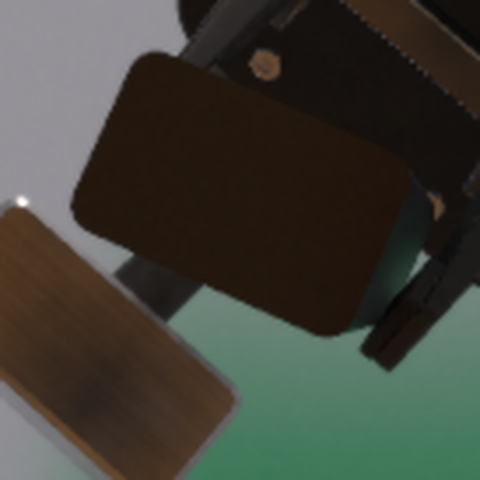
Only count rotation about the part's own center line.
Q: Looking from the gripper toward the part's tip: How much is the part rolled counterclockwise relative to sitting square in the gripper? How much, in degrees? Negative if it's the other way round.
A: -17
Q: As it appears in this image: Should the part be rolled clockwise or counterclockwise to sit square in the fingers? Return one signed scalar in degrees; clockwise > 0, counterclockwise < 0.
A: 17
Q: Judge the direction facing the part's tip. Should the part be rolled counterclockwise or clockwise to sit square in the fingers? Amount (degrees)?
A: clockwise, 17 deg
